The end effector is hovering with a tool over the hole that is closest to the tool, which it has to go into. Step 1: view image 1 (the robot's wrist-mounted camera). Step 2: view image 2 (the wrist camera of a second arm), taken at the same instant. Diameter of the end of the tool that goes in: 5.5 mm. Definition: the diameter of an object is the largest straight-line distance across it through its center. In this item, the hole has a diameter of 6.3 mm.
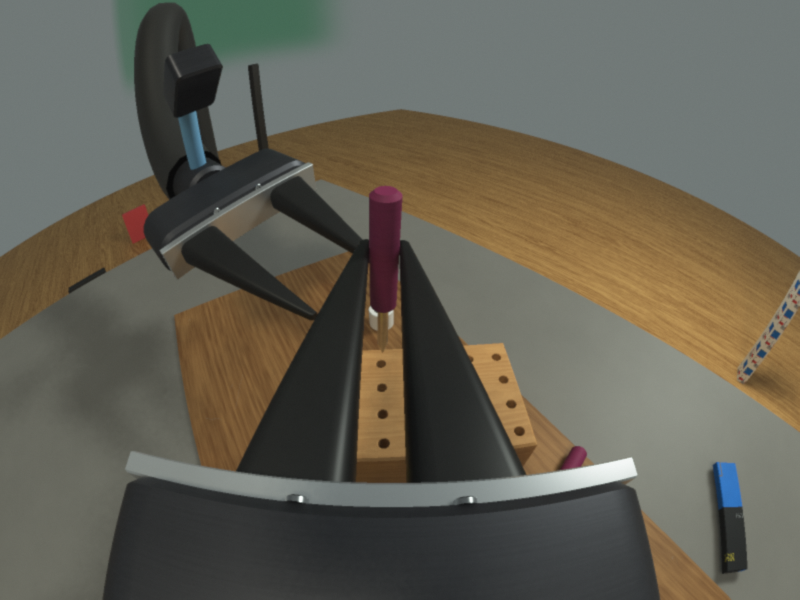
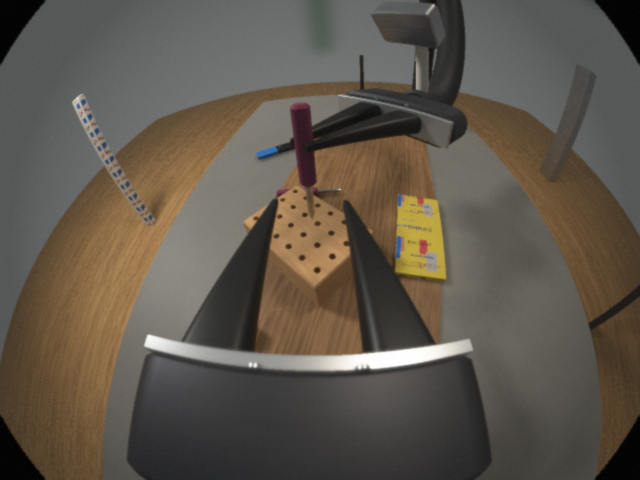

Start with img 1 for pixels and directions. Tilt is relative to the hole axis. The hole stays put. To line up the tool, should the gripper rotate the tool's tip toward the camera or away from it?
Rotate the tip 4° toward the camera.

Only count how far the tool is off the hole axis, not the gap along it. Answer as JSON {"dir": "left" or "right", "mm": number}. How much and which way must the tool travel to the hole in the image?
{"dir": "left", "mm": 1.7}

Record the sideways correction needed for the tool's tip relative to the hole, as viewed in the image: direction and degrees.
Right, 2°

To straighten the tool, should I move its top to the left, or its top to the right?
Top to the left

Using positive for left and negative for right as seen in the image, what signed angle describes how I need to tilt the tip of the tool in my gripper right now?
-2°
